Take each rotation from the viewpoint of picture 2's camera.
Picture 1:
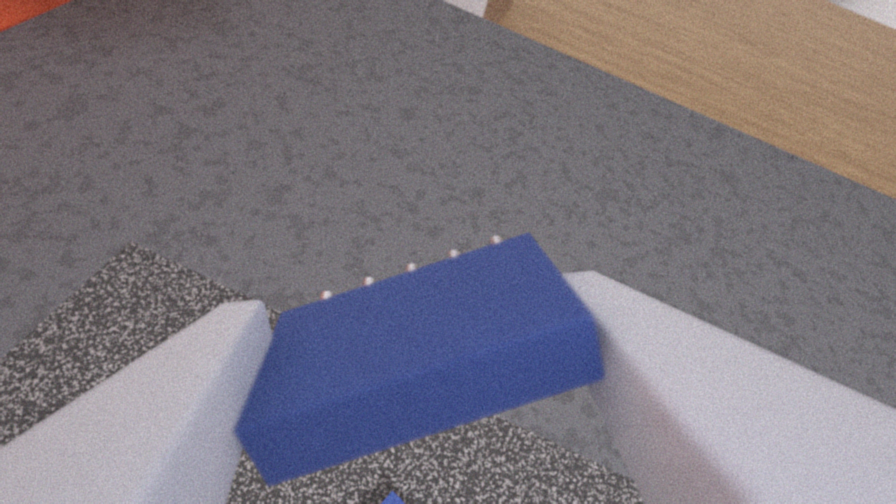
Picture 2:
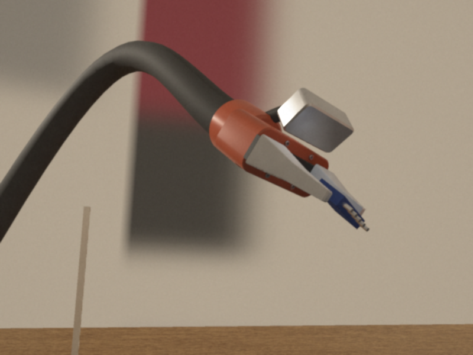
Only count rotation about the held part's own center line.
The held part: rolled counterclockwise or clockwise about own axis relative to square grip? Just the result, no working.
Clockwise

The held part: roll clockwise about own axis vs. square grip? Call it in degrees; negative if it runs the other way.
14
